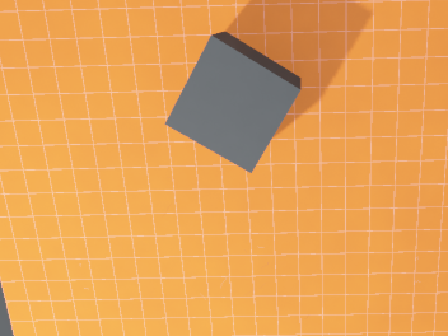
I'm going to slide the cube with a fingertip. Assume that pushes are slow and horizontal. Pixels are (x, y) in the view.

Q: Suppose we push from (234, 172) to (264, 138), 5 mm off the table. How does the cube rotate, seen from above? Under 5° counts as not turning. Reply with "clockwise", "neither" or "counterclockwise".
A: counterclockwise
